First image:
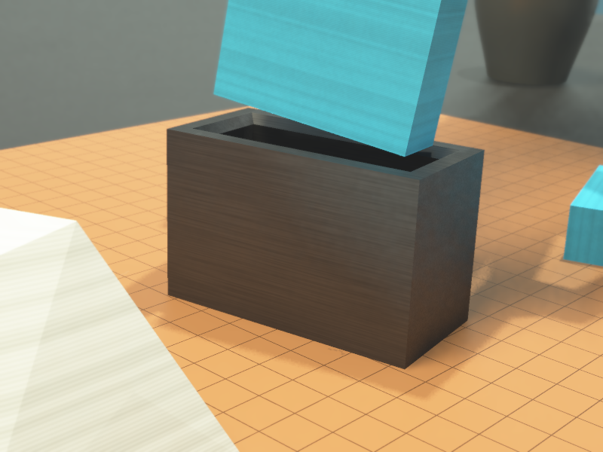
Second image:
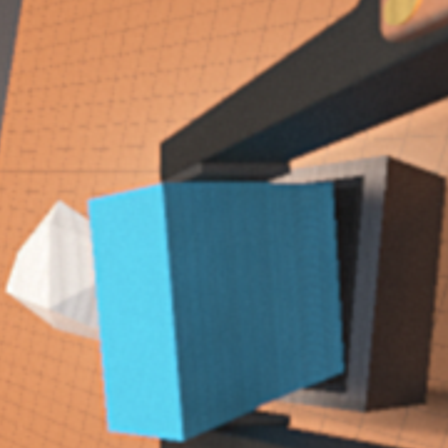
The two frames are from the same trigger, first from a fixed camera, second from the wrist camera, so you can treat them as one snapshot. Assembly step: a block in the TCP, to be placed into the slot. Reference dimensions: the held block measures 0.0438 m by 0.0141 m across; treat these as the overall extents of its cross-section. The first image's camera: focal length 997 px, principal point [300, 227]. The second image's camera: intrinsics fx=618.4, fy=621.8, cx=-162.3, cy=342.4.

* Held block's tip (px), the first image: [321, 119]
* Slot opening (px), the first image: [322, 139]
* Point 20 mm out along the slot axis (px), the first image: [327, 39]
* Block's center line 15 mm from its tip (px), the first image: [336, 46]
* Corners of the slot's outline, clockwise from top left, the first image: [205, 128], [253, 115], [446, 150], [405, 167]
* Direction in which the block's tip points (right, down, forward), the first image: [-0.18, 0.92, 0.34]
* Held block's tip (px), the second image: [302, 280]
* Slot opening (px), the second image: [303, 286]
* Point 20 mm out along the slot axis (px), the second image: [261, 282]
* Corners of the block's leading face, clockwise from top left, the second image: [263, 194], [331, 181], [343, 370], [275, 369]
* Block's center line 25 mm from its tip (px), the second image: [253, 290]
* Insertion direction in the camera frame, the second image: [0.86, 0.00, 0.50]
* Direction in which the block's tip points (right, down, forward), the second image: [0.83, -0.14, 0.54]
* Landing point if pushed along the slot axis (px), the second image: [309, 280]
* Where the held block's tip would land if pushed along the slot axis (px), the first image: [320, 137]
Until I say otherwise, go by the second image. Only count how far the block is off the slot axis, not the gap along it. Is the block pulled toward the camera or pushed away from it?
pulled
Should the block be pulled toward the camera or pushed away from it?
pushed
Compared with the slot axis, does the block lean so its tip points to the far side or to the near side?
Far side
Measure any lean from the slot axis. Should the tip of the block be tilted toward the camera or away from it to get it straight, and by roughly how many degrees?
Toward the camera, 4°
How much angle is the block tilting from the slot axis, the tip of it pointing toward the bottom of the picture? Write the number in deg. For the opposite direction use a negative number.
-8
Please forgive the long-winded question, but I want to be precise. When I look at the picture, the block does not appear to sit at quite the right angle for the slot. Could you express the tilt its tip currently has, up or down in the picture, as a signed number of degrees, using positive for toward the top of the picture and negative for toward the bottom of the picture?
+8°
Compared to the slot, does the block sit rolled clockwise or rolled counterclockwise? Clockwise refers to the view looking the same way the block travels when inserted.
Counterclockwise
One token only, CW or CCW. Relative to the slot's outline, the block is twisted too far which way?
CCW
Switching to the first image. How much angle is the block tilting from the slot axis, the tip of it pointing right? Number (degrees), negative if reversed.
-9
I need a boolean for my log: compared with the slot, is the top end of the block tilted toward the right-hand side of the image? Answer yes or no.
yes
